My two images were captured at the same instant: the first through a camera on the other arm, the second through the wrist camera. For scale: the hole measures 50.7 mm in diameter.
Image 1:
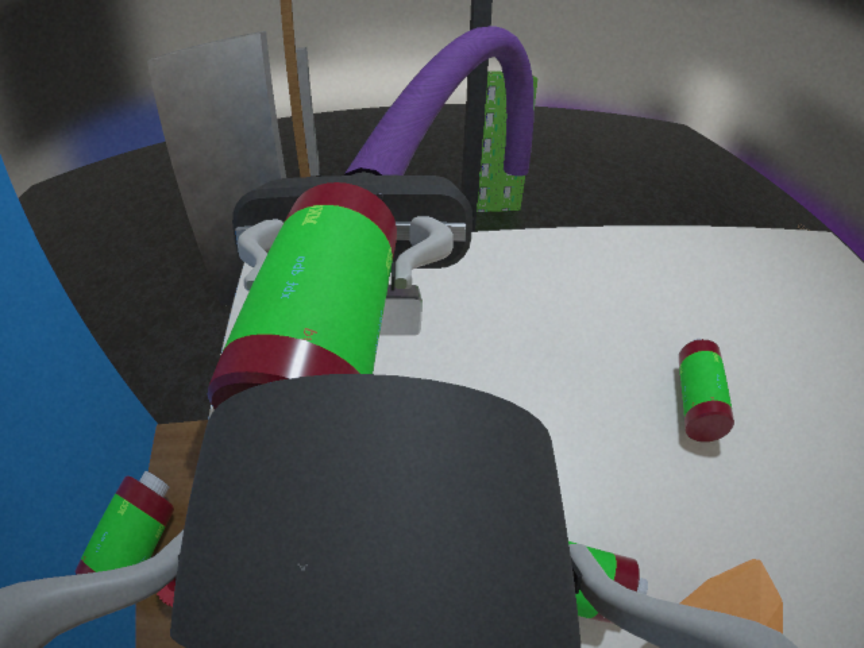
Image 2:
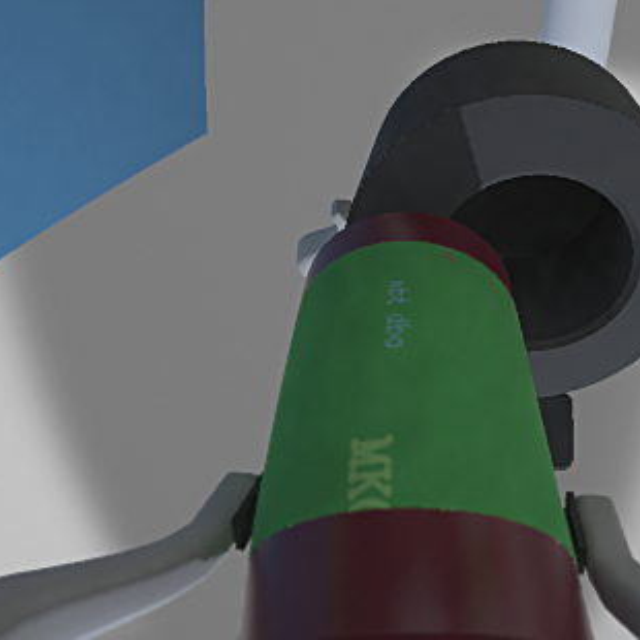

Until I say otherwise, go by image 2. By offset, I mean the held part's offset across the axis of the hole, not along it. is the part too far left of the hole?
yes
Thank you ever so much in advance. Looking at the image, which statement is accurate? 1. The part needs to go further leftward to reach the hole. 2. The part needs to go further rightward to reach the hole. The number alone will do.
2
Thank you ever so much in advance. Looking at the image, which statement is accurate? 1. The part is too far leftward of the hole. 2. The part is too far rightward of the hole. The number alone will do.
1
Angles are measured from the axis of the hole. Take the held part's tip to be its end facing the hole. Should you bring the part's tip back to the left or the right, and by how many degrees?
The right, 4.5°
